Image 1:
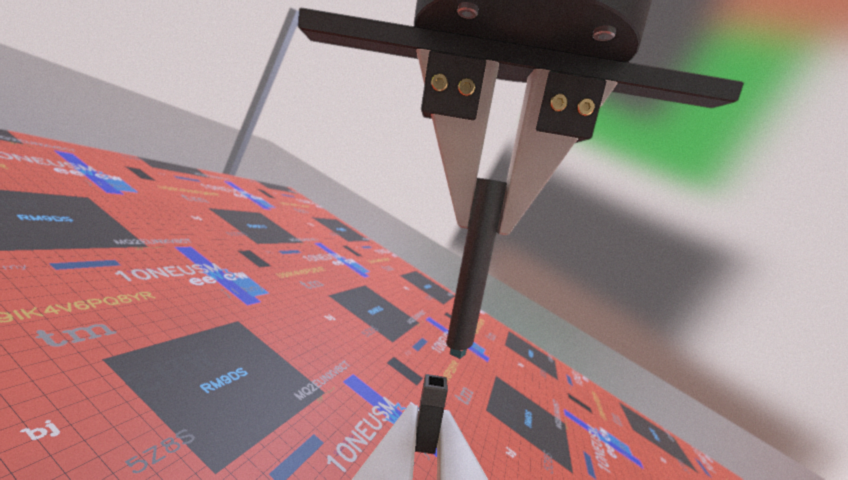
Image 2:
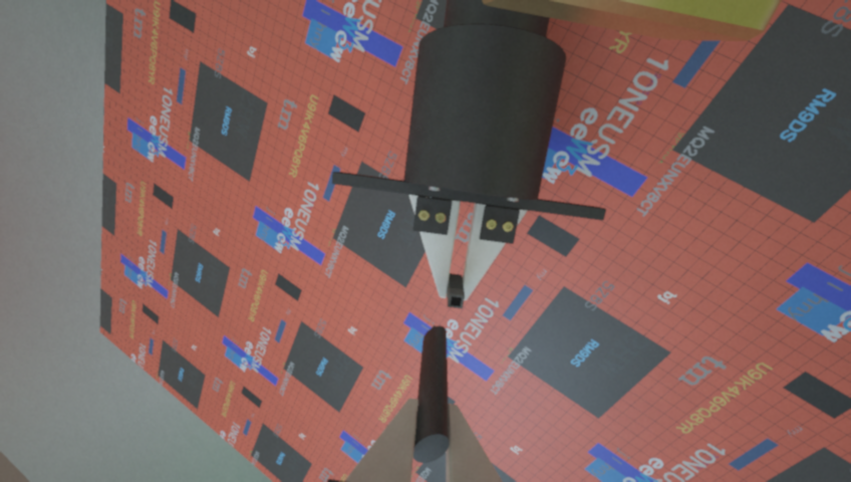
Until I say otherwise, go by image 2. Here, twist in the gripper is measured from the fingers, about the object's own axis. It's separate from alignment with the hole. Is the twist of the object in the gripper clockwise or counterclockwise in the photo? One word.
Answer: clockwise
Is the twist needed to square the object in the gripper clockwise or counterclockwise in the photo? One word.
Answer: counterclockwise
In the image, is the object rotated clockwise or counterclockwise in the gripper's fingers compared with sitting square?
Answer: clockwise
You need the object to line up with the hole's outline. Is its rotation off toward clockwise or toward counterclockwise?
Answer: It's off toward clockwise.
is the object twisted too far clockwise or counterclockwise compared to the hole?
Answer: clockwise
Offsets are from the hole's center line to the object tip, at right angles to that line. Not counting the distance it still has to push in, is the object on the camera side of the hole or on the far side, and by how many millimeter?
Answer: On the far side, 14.8 mm.
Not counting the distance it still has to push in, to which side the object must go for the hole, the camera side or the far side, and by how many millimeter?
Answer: To the camera side, 14.8 mm.
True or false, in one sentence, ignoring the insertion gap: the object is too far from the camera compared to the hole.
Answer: True, it is too far from the camera.
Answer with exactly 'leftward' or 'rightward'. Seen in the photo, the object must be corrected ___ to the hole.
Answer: rightward
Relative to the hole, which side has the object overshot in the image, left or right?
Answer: Left
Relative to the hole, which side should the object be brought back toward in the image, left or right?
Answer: Right
